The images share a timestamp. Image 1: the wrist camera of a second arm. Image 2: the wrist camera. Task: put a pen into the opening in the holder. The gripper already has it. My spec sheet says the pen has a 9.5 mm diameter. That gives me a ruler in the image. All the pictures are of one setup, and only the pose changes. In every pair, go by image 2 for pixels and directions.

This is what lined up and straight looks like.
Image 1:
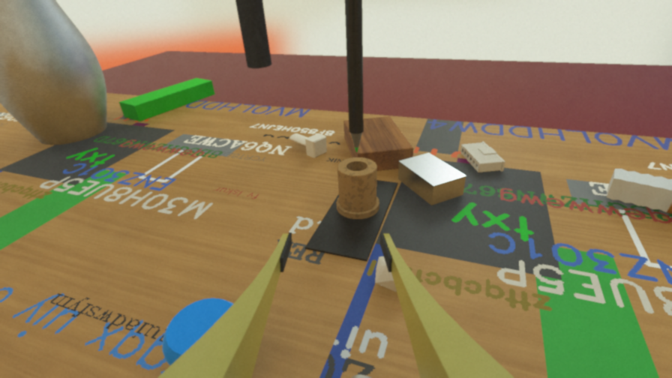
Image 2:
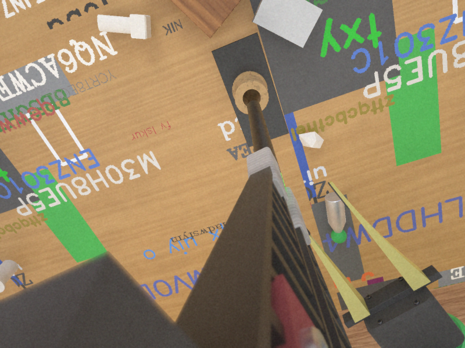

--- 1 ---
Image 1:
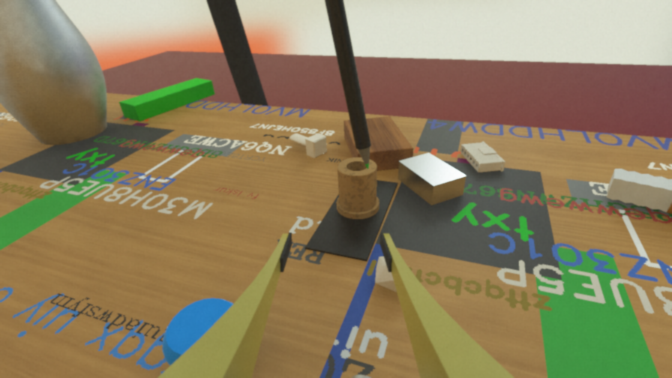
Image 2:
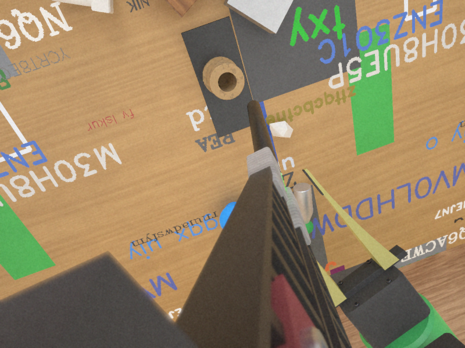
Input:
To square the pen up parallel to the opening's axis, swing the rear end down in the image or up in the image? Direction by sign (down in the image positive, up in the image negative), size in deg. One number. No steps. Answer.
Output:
-2

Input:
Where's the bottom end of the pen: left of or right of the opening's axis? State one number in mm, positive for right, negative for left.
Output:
17.6

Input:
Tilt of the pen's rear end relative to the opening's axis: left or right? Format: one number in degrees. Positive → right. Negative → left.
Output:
-11

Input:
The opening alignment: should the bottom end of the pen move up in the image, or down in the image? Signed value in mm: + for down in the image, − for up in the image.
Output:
-13.6

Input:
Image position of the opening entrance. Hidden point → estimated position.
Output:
[227, 82]

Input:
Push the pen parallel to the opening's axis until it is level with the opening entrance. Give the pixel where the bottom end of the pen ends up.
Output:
[249, 99]
